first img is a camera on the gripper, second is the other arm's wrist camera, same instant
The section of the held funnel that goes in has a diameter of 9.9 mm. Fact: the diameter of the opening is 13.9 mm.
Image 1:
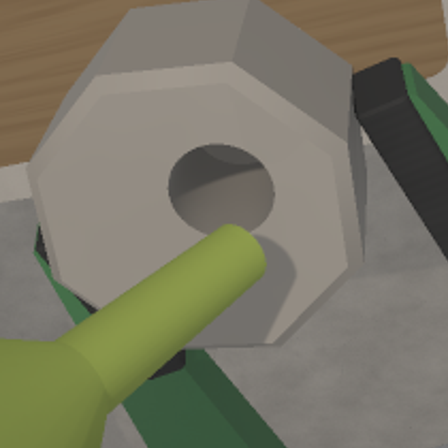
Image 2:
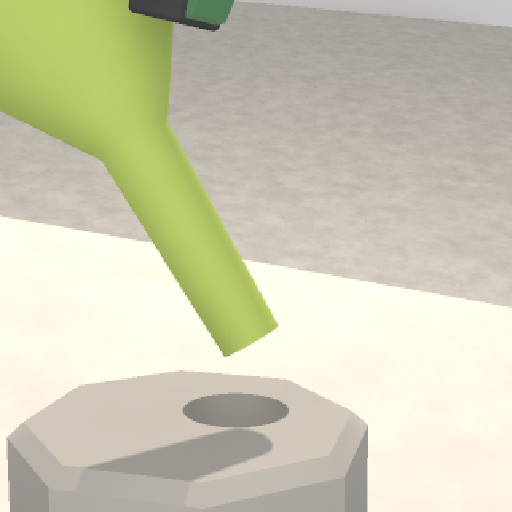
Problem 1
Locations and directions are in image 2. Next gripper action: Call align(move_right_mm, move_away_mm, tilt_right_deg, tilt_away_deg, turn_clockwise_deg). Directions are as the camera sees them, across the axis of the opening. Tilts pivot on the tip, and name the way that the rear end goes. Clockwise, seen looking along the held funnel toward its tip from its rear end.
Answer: align(-2.1, 3.9, 30, -10, 0)
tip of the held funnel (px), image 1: [240, 252]
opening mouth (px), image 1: [220, 191]
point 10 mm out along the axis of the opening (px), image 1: [211, 231]
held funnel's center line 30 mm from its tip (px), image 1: [72, 383]
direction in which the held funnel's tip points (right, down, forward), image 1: [0.71, -0.39, 0.59]
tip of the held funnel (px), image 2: [251, 341]
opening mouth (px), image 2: [235, 409]
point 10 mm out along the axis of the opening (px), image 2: [234, 335]
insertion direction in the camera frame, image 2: [0.01, 0.99, 0.11]
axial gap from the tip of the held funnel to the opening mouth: 0.0102 m
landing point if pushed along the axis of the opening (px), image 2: [252, 419]
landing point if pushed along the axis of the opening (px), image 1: [248, 211]
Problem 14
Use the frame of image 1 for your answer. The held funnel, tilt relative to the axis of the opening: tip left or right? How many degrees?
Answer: right, 29°
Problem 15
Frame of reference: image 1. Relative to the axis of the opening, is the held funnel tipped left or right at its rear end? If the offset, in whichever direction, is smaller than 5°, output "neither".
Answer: left
